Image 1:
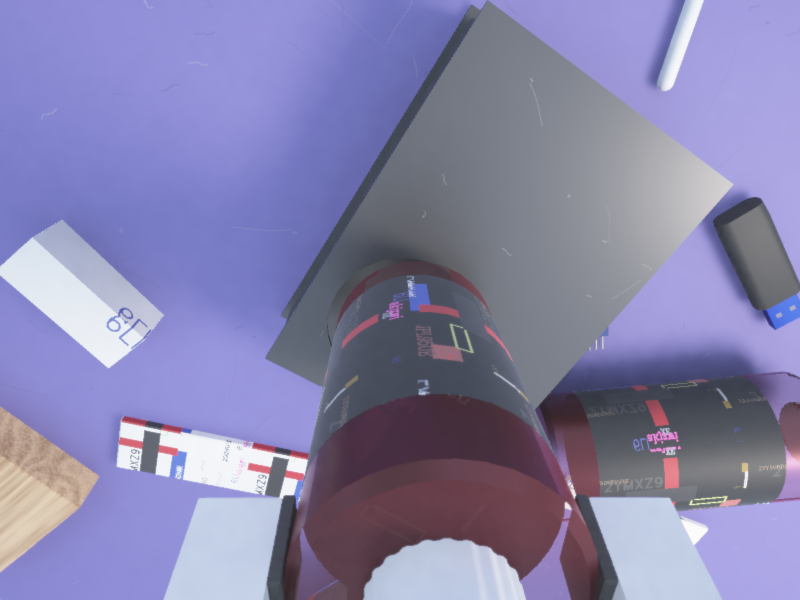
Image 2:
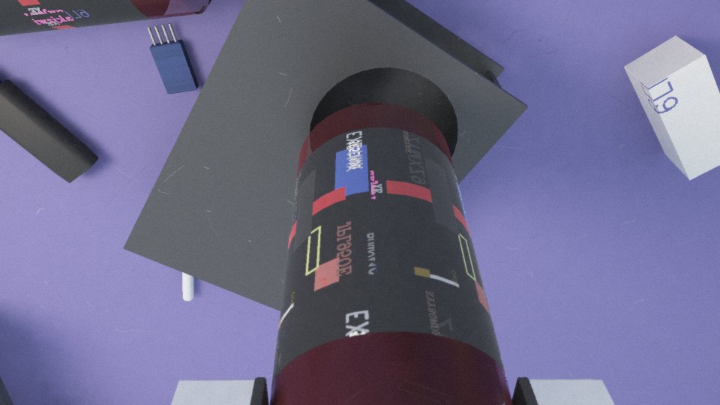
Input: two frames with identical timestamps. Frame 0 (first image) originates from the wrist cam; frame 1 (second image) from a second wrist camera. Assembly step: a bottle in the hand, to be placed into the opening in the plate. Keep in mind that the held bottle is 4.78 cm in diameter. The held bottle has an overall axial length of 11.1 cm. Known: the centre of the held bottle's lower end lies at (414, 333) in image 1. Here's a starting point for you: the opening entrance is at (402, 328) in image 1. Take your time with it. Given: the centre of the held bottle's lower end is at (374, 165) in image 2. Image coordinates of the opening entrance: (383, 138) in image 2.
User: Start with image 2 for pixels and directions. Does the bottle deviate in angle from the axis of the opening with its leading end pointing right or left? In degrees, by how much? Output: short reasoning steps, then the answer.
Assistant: Leading end at (374, 165)
50 mm back along its center line: (381, 288)
If it were straight, that would be at (382, 276)
The difference has a component of 2.0 px left
At about 4.12 px/mm, that's 2.0 / 4.12 = 0.5 mm
Its tail end leans asin(0.5 / 50) = 1° that way, so its leading end points right
Final answer: 1° right
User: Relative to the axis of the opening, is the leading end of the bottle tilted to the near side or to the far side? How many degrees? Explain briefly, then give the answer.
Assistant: If it were straight, the bottle would be seen about 32° from end-on
It's seen about 37° from end-on
Its tail end leans 37 - 32 = 5° to the far side, so its leading end points to the near side
Final answer: 5° to the near side
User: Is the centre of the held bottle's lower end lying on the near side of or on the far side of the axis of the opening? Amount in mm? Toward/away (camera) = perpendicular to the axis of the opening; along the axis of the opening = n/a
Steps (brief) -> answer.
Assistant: Image 2: leading end at (374, 165), opening at (383, 138)
Image 1: leading end at (414, 333), opening at (402, 328)
Let g be the gap along the axis, d the offset away from image 2's camera, and s the offset to the right in image 2
s ≈ -3.9 mm
In image 2 it looks 8.0 mm out along the axis: 0.49 g + 0.87 d + 0.02 s = 8.0
In image 1 it looks 1.9 mm out along the axis: 0.47 g - 0.88 d + 0.05 s = 1.9
Solving: g = 10.6 mm, d = 3.3 mm
Final answer: 3.3 mm to the far side
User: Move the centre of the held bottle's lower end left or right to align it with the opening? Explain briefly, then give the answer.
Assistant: Leading end at (374, 165), opening at (383, 138)
Gap along the axis ≈ 10.6 mm
Pushed straight in, it lands at (372, 148)
Its miss has a component of 11.6 px left
Scale that way ≈ 3.02 px/mm
Offset = 11.6 / 3.02 = 3.8 mm
Final answer: Right
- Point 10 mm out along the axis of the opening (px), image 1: (402, 343)
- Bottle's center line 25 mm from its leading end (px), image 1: (418, 371)
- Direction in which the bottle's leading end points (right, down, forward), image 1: [-0.02, -0.35, 0.94]
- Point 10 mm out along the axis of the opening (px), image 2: (385, 154)
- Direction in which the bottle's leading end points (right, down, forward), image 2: [-0.02, -0.66, 0.75]
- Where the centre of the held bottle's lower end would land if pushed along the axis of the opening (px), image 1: (412, 318)
